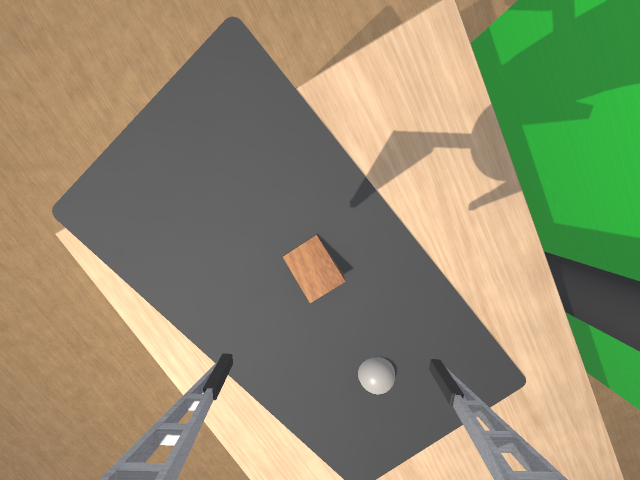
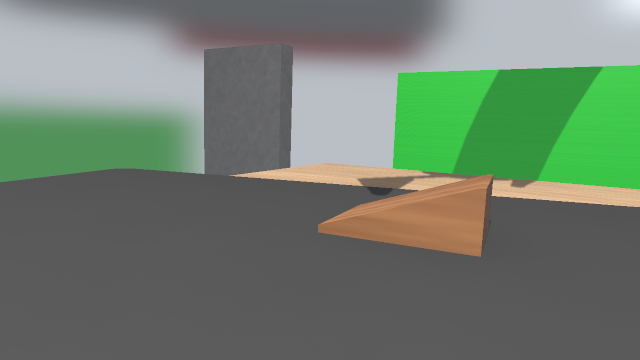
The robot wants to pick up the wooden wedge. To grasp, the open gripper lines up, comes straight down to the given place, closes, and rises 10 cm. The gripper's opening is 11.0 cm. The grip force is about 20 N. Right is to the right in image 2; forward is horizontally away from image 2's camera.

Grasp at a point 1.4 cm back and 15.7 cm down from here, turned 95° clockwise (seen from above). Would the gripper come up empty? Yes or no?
Yes
